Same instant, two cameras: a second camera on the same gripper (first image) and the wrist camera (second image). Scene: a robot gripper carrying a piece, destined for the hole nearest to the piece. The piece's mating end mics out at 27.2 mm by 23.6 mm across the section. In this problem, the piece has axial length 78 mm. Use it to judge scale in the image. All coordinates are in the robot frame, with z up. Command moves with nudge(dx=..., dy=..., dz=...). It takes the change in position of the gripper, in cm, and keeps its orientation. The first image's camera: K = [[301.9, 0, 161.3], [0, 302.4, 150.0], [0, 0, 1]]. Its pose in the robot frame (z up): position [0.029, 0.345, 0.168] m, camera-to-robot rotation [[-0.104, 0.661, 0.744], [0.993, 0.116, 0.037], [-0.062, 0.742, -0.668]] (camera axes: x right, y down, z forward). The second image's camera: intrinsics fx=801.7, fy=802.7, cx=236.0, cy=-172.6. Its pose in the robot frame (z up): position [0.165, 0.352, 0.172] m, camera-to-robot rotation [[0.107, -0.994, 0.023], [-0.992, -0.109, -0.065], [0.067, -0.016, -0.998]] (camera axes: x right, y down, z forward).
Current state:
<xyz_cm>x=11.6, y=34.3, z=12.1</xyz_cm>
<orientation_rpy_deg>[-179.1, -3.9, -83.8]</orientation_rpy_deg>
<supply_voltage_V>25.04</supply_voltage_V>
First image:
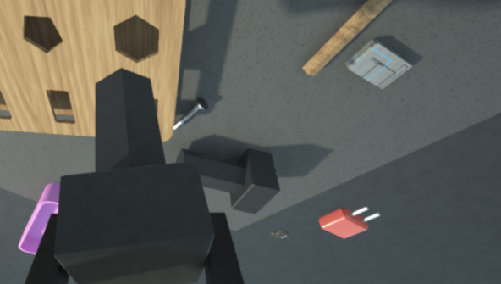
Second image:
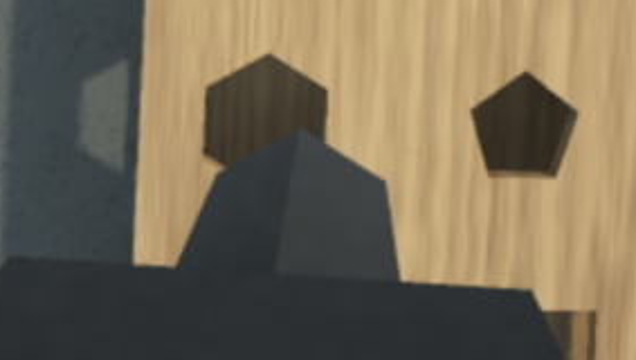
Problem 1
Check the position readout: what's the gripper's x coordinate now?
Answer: 11.6
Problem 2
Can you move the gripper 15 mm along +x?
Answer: nudge(dx=1.5, dy=0.0, dz=0.0)
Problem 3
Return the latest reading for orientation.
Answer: [-179.1, -3.9, -83.8]
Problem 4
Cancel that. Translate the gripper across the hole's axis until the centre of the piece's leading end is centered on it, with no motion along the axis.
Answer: nudge(dx=-0.1, dy=0.0, dz=0.0)
